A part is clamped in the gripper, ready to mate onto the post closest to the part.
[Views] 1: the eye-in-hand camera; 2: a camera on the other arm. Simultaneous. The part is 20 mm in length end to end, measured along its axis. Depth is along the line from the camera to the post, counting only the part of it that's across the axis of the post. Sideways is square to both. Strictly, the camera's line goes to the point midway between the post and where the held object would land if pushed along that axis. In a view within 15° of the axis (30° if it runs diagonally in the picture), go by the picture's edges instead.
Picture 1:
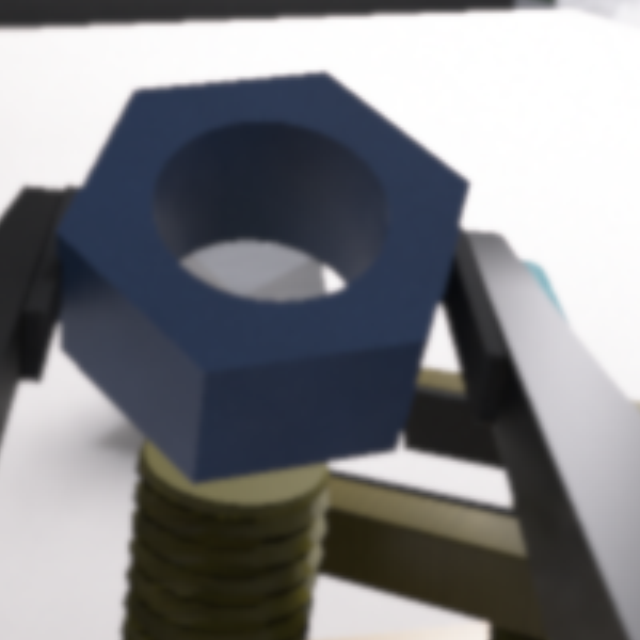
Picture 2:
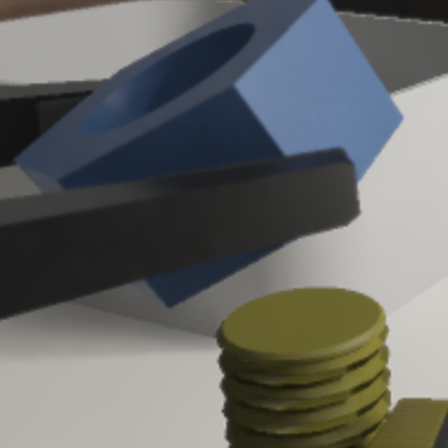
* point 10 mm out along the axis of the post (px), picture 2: [299, 253]
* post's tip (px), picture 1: [235, 456]
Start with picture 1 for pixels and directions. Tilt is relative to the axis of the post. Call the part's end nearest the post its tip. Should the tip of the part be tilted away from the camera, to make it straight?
No
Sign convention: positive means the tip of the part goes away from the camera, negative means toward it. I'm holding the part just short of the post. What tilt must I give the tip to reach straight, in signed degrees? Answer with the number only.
-29
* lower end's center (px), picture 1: [254, 324]
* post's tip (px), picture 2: [303, 317]
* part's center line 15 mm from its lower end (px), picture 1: [266, 239]
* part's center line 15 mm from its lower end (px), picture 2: [195, 109]
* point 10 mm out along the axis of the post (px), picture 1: [243, 381]
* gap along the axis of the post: 19.2 mm
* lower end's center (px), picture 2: [262, 197]
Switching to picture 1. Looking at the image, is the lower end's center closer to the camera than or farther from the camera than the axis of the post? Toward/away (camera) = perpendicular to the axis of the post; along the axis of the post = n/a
closer
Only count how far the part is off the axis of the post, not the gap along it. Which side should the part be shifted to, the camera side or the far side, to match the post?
The far side, 4.3 mm.
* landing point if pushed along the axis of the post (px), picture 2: [272, 324]
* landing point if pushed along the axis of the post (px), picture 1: [237, 474]
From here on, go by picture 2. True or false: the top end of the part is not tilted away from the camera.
True
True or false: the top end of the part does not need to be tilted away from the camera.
False
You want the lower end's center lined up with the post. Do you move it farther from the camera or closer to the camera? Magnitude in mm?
0.9 mm farther
